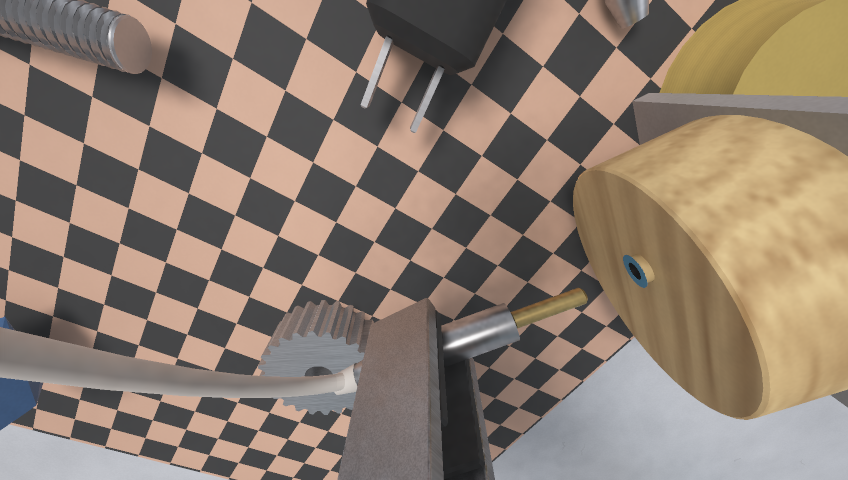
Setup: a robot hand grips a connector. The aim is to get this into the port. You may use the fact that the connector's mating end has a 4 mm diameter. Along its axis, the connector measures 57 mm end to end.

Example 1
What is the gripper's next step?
Tilt the connector's back end 7.5 degrees to the far side, pivoting on its tip. Shift the connector 0.7 mm toward the top of the picture and 0.5 mm to the far side. Then guide it straight in.
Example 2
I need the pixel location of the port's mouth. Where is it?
(634, 271)
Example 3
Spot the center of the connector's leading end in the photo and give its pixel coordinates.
(584, 294)
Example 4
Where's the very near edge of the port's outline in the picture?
(638, 269)
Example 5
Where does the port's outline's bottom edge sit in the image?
(640, 279)
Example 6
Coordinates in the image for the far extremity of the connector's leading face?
(582, 295)
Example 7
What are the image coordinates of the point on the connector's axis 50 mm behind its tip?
(385, 367)
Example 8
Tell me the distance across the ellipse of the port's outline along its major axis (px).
20 px
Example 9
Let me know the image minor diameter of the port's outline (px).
7 px
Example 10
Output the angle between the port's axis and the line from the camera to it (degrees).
70.2 degrees
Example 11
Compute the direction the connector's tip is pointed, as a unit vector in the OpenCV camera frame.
[0.93, -0.35, -0.04]
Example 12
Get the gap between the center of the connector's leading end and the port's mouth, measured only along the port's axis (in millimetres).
12.4 mm
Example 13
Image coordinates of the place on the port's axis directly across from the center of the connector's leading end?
(582, 292)
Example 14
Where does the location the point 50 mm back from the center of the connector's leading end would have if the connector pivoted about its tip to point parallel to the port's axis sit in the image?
(395, 370)
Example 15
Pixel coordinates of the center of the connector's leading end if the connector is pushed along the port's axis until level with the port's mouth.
(637, 273)
